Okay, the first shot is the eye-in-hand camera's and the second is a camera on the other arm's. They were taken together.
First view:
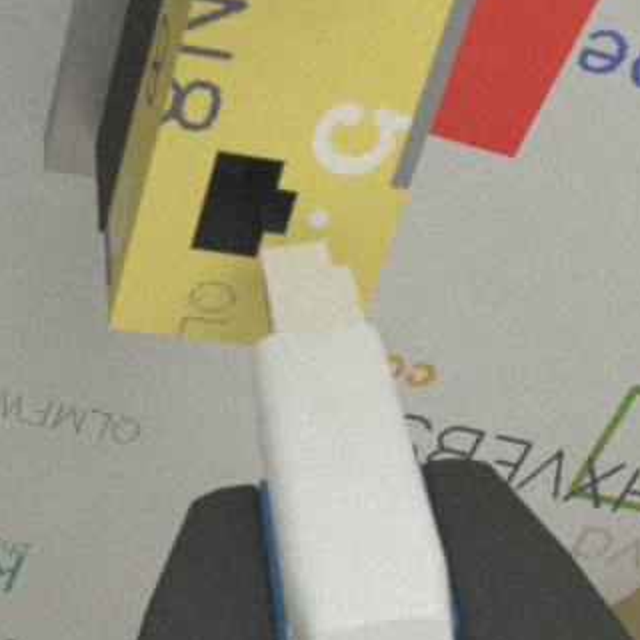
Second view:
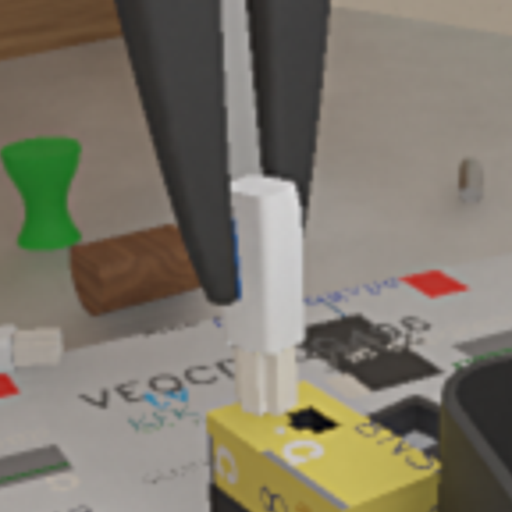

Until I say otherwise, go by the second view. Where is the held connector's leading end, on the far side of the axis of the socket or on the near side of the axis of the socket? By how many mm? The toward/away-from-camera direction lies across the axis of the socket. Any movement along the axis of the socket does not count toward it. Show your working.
The second view: tip at (266, 403), socket at (313, 420)
The first view: tip at (297, 289), socket at (237, 205)
Let g be the gap along the axis, d the offset away from the second view's camera, and s the offset to the right in the second view
s ≈ -10.0 mm
In the second view it looks 3.8 mm out along the axis: 0.88 g + 0.47 d + 0.01 s = 3.8
In the first view it looks 4.5 mm across the axis (right is positive): -0.82 d - 0.57 s = 4.5
Solving: g = 3.7 mm, d = 1.5 mm
=> far side, 1.5 mm
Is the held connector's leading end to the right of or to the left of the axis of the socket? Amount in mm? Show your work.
Tip at (266, 403), socket at (313, 420)
Gap along the axis ≈ 3.6 mm
Pushed straight in, it lands at (267, 418)
Its miss has a component of 46.3 px left
Scale that way ≈ 4.62 px/mm
Offset = 46.3 / 4.62 = 10.0 mm
=> left, 10.0 mm
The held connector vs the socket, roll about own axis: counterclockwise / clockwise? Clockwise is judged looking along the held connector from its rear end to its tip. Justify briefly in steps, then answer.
Across its tip, its midline runs from (245, 397) to (287, 410)
Matched to the socket, that would run from (252, 394) to (281, 413)
So it's rolled about 19° counterclockwise
=> counterclockwise
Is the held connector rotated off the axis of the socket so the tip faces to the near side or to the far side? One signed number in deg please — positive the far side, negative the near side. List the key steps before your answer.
If it were straight, the held connector would be seen about 63° from end-on
It's seen about 63° from end-on
Its rear end leans 63 - 63 = 0°
=> 0
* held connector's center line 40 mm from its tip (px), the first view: (363, 587)
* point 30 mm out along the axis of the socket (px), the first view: (272, 402)
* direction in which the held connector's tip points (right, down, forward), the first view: [-0.11, -0.49, 0.86]
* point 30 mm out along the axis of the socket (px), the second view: (310, 291)
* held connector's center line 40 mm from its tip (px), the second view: (259, 228)
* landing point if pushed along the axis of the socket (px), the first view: (292, 268)
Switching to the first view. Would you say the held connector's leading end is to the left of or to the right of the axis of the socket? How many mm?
right, 4.3 mm
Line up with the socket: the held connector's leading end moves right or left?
left
